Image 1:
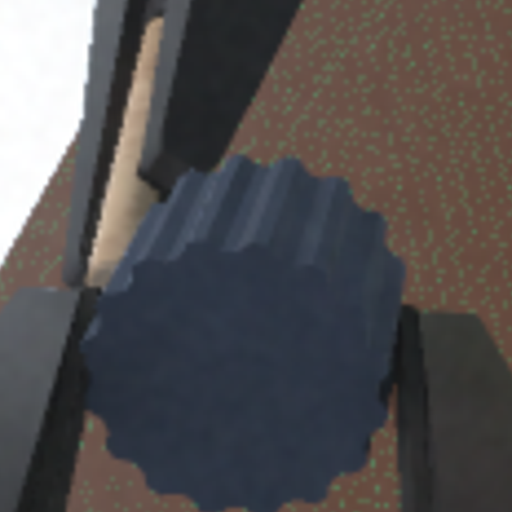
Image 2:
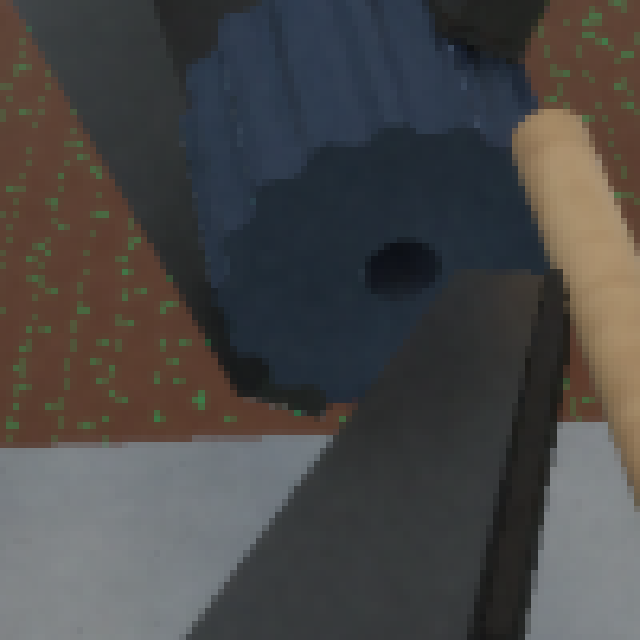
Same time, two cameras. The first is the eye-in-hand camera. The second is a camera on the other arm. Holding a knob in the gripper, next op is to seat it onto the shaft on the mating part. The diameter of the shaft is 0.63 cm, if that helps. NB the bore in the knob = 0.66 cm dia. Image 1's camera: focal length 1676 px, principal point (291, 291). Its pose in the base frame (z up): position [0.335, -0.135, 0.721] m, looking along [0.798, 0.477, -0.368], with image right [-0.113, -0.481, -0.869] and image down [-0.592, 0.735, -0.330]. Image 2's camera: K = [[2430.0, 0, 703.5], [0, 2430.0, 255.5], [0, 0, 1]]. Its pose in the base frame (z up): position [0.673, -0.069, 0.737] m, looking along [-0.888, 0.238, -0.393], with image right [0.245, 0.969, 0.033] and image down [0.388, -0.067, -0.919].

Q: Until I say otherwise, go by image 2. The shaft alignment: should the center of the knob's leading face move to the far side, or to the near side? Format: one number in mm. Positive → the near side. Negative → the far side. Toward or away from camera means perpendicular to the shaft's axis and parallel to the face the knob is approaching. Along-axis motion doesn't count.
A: 10.6
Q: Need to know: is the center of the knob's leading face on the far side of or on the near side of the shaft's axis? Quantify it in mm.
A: 10.6 mm to the far side
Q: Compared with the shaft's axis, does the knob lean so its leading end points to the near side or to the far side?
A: Far side
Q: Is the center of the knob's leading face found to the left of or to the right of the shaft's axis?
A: Left
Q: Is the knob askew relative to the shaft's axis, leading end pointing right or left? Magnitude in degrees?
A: 0°
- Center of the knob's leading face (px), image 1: (267, 285)
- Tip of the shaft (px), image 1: (113, 285)
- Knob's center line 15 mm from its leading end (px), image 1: (246, 346)
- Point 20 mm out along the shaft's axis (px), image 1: (91, 387)
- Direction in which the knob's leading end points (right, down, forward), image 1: [0.13, -0.42, 0.90]
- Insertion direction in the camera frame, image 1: [0.02, -0.53, 0.85]
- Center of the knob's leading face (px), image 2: (401, 270)
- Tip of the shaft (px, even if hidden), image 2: (548, 139)
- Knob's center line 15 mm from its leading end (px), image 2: (370, 160)
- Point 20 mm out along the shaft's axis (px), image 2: (506, 28)
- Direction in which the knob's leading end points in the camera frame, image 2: [0.27, 0.65, -0.71]
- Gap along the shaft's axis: 4.2 mm
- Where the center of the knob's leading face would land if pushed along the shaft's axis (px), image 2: (408, 297)
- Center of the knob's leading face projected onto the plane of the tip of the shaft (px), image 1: (268, 265)
